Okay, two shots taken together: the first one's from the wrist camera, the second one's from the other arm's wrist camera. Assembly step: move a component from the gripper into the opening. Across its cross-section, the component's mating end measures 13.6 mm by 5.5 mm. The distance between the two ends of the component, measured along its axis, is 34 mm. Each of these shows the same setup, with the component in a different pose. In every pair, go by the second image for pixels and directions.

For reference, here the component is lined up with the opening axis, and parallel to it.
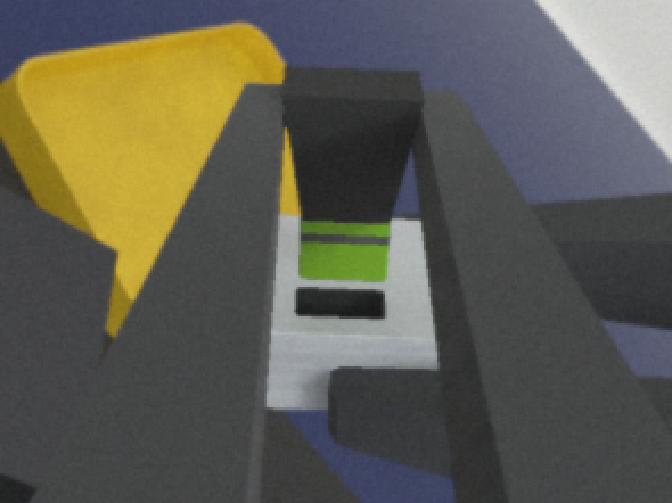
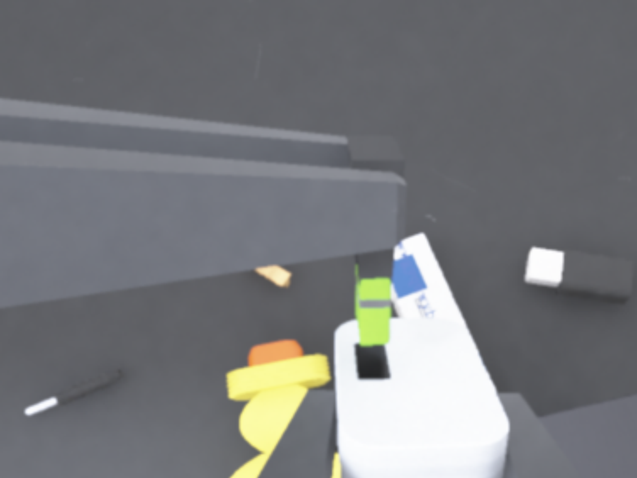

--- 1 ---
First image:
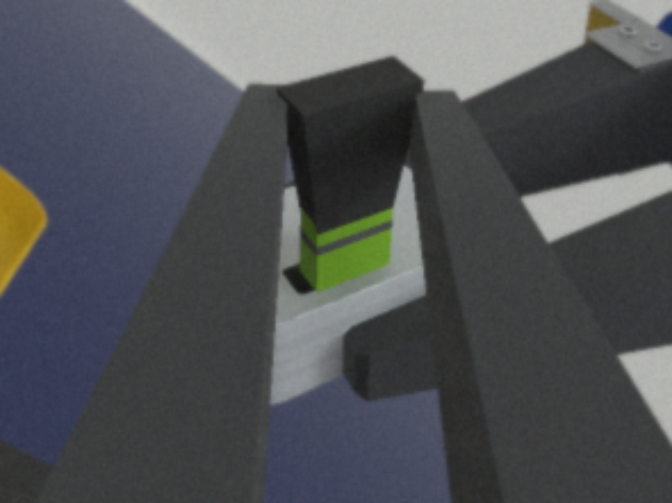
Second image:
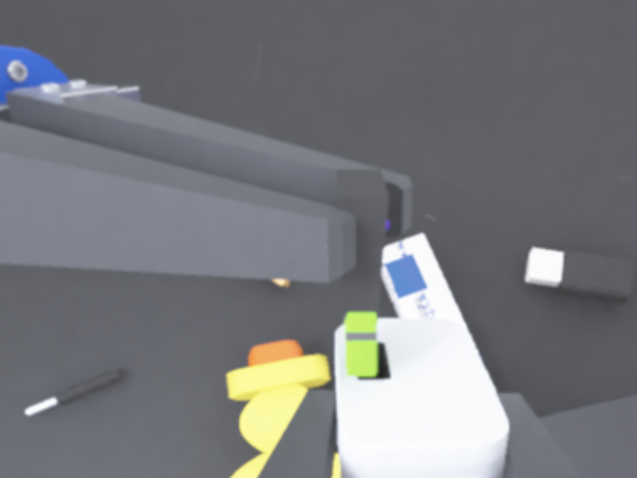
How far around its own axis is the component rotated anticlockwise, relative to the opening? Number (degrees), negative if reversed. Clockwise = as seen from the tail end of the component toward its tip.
-1.4
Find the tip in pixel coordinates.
(360, 358)
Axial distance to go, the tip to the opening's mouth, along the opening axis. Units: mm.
1 mm

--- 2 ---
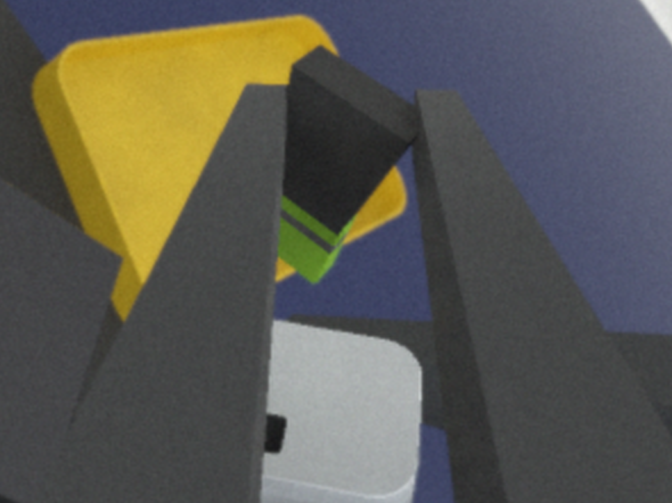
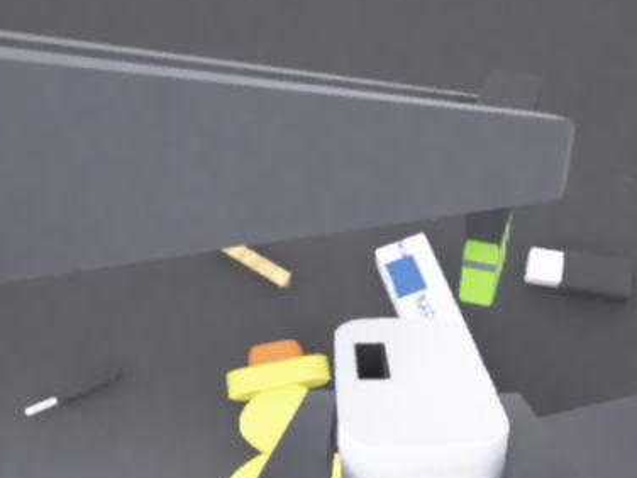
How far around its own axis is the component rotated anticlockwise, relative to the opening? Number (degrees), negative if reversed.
-22.4
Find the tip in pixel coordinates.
(481, 280)
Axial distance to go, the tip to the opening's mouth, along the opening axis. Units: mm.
18 mm

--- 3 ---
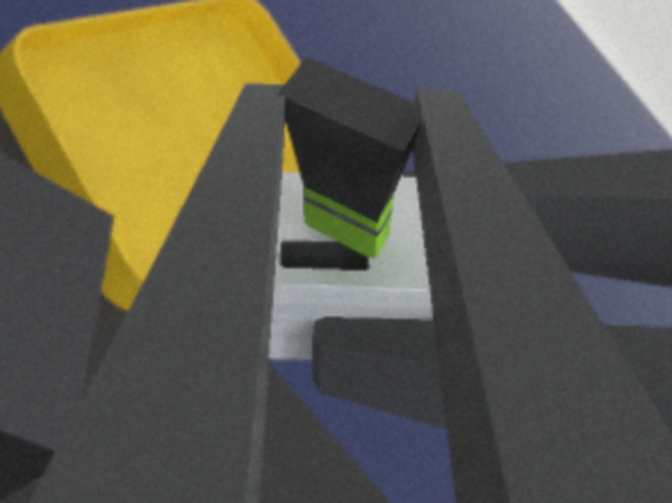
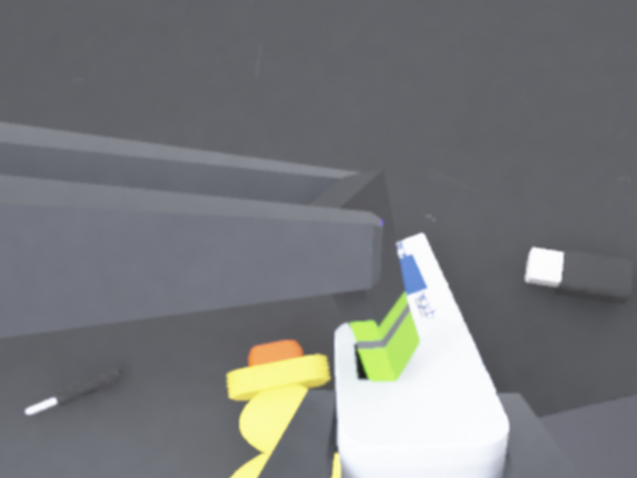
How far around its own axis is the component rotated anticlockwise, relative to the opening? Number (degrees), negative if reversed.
-28.4
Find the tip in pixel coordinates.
(396, 361)
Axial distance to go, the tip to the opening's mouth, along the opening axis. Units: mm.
2 mm
